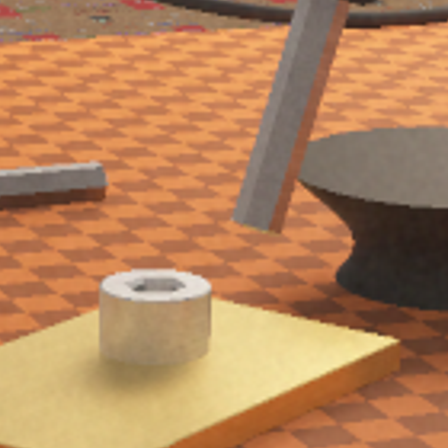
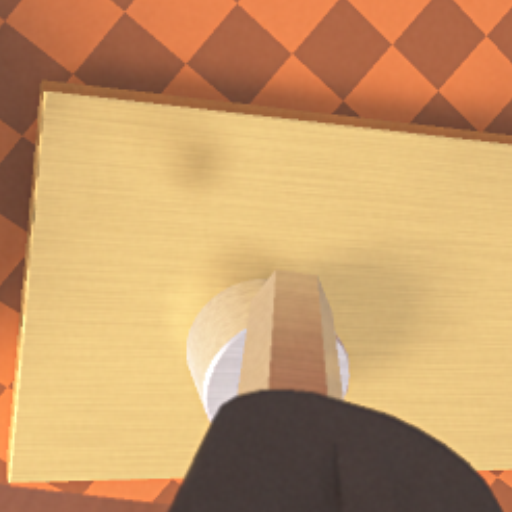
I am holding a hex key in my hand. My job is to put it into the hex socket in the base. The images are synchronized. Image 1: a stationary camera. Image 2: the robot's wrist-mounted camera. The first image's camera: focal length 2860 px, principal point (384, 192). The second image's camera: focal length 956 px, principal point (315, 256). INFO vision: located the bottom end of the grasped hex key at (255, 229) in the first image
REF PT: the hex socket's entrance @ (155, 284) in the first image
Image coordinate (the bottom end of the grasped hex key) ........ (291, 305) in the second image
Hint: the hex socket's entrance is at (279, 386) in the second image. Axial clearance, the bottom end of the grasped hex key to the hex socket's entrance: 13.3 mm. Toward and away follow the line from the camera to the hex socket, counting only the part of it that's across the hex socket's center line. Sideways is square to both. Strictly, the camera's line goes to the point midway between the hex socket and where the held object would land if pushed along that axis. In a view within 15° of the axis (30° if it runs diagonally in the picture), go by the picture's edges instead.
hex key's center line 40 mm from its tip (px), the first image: (316, 28)
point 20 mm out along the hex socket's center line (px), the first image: (156, 185)
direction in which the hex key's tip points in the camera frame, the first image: [-0.29, 0.96, 0.04]
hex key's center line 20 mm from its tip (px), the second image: (291, 365)
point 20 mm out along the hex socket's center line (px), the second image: (323, 470)
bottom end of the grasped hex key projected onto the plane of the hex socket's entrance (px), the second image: (263, 260)
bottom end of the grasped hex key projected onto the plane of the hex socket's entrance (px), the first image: (253, 295)

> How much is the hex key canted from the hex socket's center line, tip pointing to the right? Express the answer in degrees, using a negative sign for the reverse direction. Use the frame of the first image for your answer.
-15.8

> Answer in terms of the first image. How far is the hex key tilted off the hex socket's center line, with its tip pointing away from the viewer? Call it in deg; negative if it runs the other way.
-11.1

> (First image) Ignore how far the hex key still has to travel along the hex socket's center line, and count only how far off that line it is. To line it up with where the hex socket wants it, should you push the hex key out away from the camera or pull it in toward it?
Push out

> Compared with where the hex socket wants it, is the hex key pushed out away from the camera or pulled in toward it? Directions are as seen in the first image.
Pulled in

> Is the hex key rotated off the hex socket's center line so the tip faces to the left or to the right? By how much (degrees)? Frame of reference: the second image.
right, 10.4°

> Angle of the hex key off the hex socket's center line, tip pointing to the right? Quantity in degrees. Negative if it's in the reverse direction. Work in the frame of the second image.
10.4

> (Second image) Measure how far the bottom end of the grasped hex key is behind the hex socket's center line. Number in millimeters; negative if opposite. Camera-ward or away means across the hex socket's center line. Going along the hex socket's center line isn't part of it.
-18.8

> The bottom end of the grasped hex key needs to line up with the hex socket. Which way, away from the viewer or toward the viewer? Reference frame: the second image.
away
